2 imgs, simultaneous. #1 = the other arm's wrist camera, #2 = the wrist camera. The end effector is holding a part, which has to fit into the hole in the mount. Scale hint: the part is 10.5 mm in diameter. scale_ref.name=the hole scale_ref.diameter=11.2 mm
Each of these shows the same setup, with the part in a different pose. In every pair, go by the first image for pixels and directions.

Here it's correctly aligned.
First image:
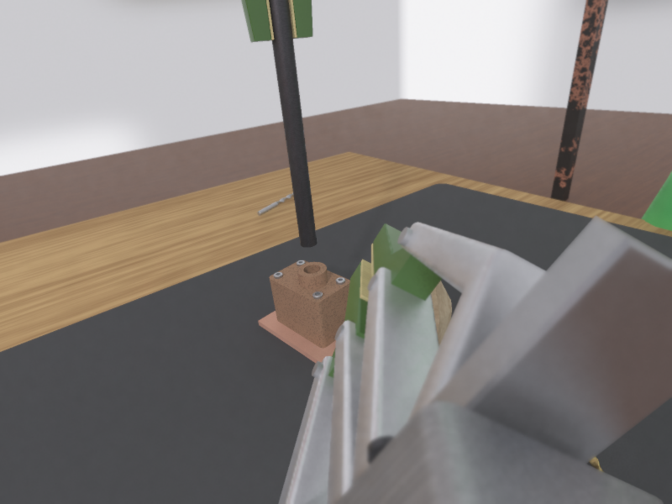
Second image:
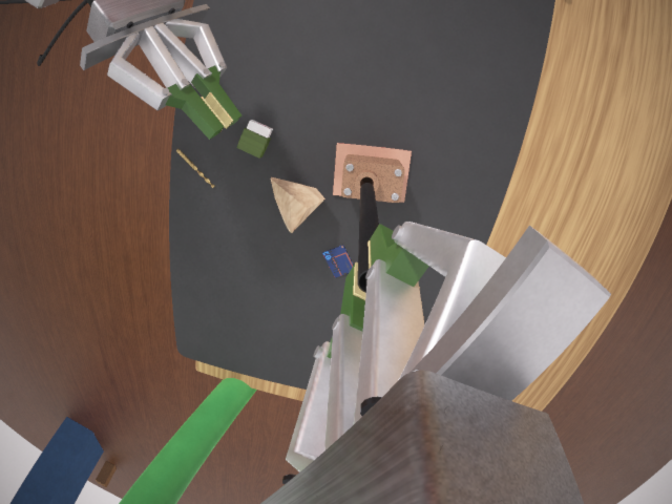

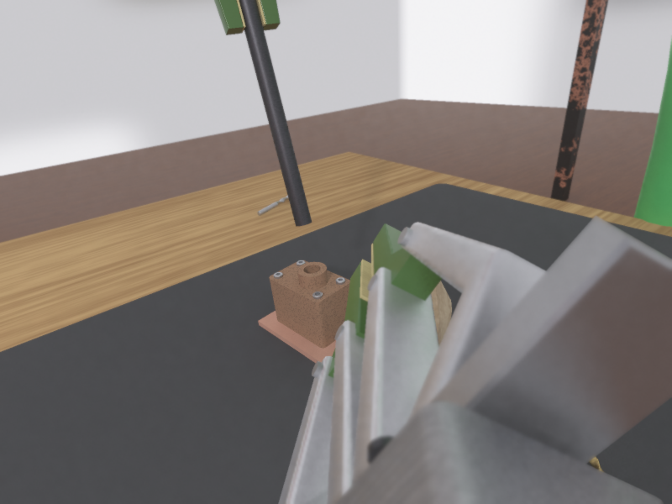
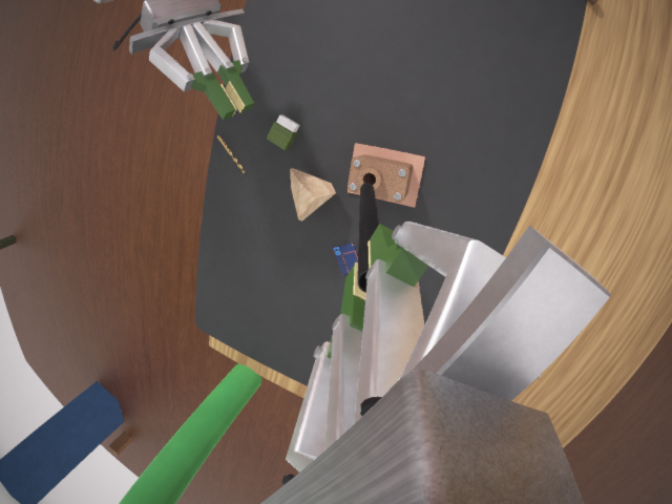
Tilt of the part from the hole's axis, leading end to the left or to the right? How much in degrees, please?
right, 7°

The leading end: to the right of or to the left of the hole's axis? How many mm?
left, 1 mm
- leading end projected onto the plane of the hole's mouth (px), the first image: [309, 264]
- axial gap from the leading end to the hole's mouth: 30 mm

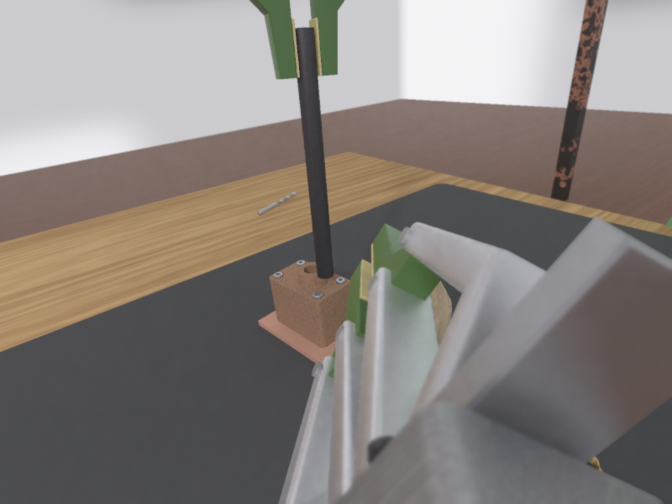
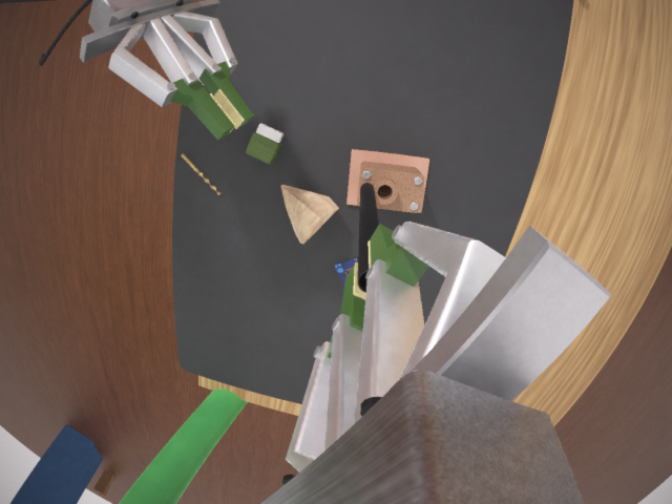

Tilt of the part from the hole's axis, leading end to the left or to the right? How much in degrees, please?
left, 1°

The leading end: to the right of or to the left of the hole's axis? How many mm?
right, 8 mm
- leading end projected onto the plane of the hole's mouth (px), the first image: [325, 275]
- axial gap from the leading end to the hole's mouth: 1 mm

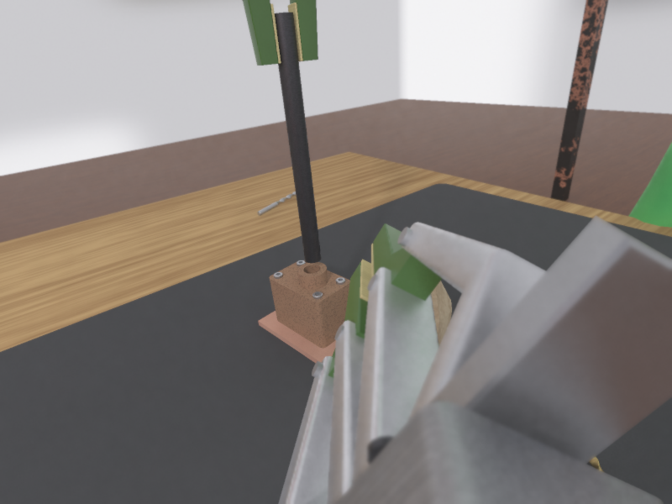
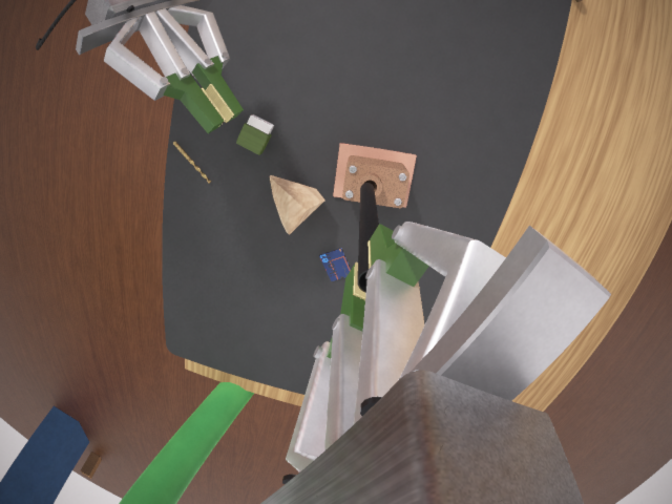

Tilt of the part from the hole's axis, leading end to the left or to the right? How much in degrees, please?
0°

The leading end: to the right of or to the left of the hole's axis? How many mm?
right, 2 mm
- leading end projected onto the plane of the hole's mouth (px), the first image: [314, 269]
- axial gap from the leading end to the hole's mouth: 8 mm
